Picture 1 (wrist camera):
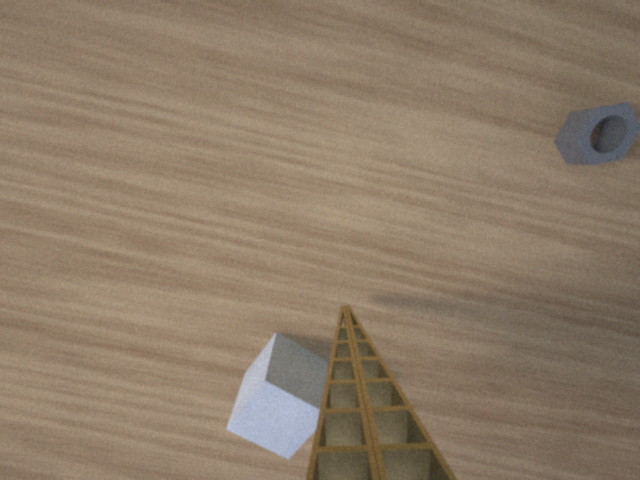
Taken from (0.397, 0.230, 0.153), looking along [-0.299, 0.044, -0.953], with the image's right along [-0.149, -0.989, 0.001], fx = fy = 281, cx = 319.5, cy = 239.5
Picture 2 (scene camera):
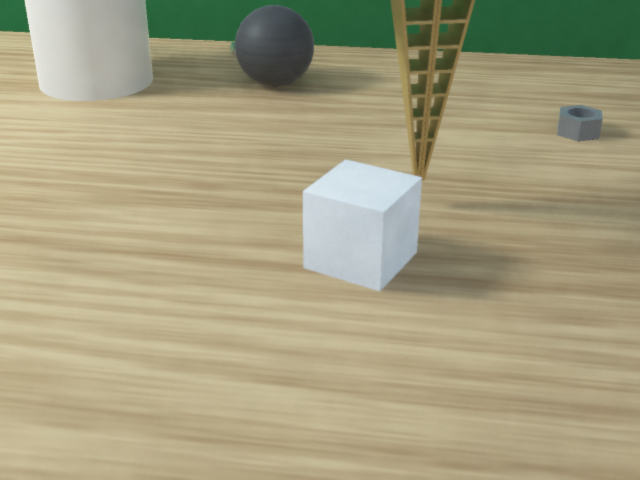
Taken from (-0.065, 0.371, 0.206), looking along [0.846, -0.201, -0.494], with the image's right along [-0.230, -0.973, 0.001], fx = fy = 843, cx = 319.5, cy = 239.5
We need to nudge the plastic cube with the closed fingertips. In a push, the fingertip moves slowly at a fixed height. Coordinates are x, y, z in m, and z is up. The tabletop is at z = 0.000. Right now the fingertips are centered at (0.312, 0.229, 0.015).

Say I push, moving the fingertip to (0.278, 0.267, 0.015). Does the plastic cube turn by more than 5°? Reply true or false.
true
